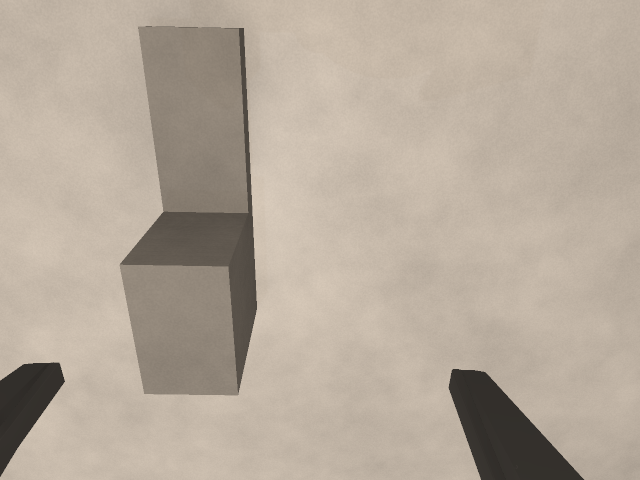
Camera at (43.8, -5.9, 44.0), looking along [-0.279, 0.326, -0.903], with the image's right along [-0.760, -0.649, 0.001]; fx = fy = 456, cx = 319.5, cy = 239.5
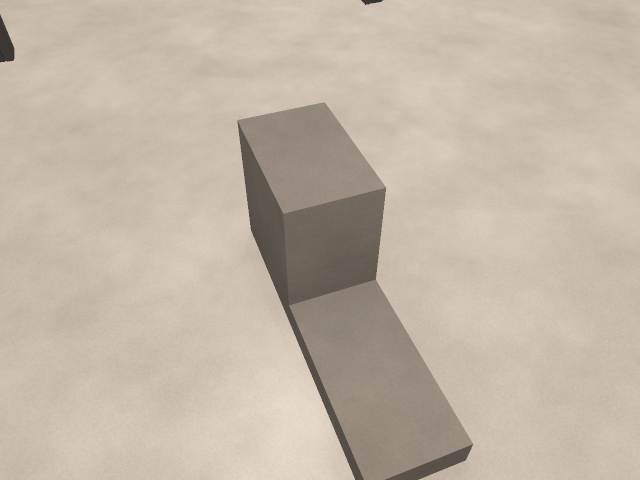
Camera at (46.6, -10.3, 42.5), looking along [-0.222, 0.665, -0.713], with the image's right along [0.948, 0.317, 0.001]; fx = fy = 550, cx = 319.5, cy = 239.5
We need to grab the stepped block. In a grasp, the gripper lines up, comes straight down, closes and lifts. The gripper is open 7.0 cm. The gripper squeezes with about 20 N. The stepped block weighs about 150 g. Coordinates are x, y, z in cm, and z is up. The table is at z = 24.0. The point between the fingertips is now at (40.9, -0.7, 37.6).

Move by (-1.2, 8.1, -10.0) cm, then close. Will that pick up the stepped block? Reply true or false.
true
